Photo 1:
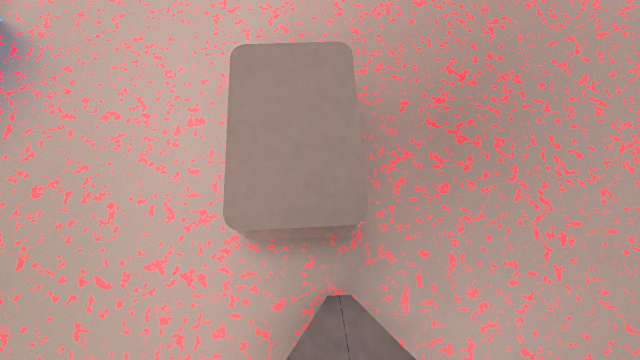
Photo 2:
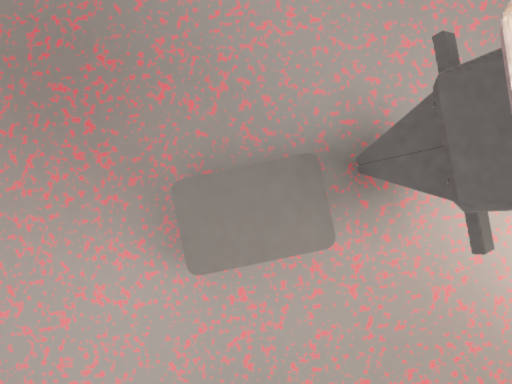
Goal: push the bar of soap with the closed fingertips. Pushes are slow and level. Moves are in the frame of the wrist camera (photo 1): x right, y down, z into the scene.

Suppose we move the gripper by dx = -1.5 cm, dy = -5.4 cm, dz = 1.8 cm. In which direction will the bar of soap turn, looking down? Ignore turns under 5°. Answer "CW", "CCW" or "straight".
straight

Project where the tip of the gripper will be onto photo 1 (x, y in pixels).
[305, 174]

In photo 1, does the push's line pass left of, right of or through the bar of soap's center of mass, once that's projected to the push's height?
Through it
